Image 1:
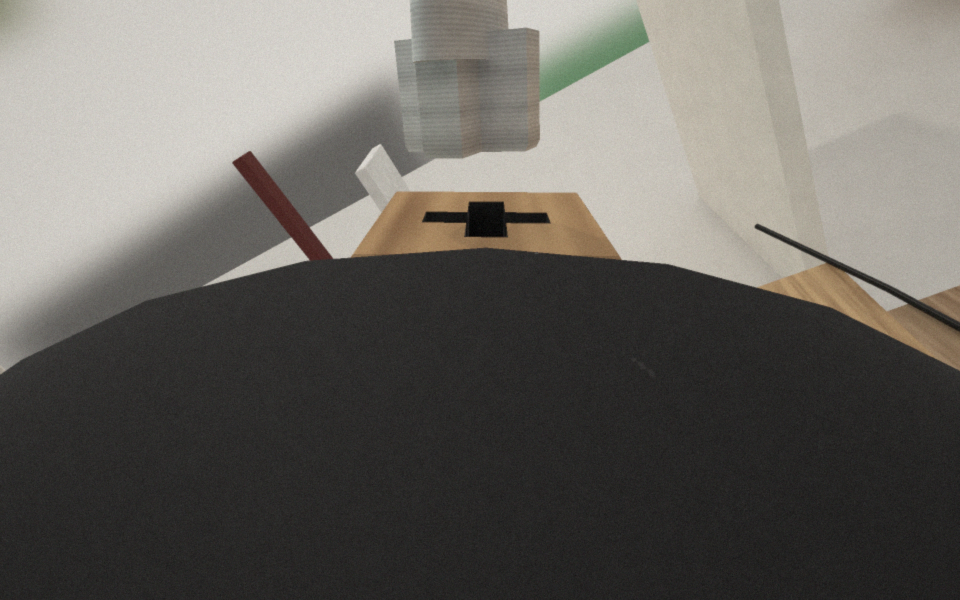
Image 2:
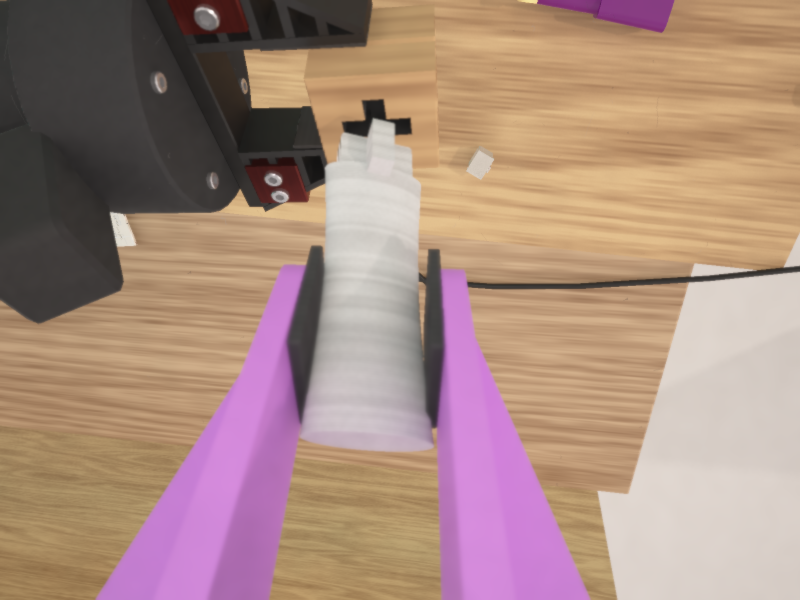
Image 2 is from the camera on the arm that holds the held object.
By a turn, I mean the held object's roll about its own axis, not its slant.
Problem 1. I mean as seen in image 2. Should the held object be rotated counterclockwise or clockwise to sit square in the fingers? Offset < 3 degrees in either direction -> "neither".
counterclockwise
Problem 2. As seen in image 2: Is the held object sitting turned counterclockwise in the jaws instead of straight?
no
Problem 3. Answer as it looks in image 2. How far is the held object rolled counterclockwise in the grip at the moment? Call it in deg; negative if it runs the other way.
-16
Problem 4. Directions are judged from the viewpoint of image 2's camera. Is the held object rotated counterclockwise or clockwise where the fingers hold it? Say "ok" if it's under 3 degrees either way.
clockwise
